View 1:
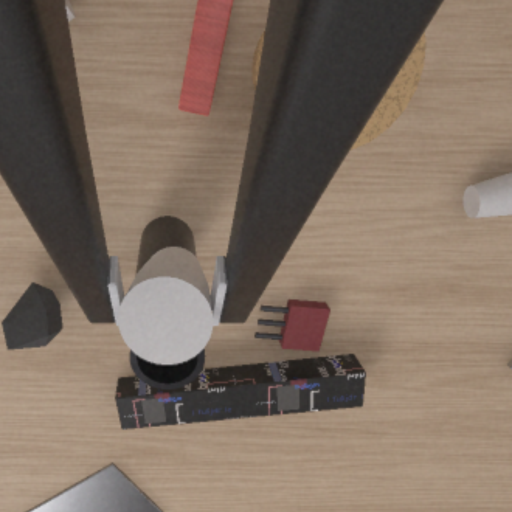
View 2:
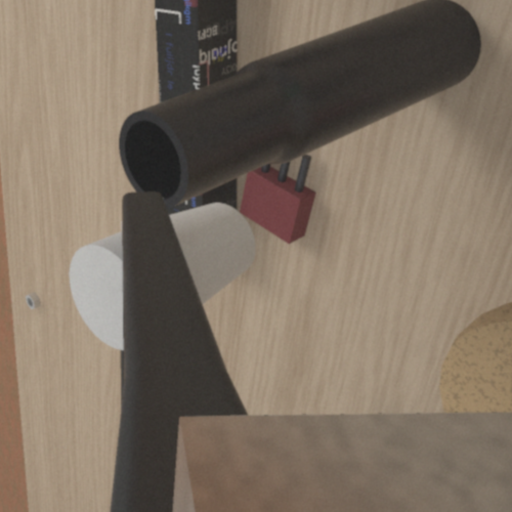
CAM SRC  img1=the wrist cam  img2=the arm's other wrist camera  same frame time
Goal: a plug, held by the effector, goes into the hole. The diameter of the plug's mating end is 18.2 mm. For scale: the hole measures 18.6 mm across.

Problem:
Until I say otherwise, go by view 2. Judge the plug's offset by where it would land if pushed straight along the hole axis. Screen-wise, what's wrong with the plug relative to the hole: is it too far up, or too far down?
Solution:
It's too far down on the screen.
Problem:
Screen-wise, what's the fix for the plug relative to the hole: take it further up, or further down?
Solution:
Take it further up on the screen.
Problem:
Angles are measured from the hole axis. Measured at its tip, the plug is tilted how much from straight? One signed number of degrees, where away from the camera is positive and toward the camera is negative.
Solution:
+5°
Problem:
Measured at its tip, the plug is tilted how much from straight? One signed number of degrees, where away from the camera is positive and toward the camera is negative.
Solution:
+5°
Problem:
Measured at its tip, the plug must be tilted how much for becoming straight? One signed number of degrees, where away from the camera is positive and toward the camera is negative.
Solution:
-5°
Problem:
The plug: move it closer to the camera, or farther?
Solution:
Farther
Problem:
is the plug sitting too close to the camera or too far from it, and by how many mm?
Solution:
too close to the camera, 22 mm
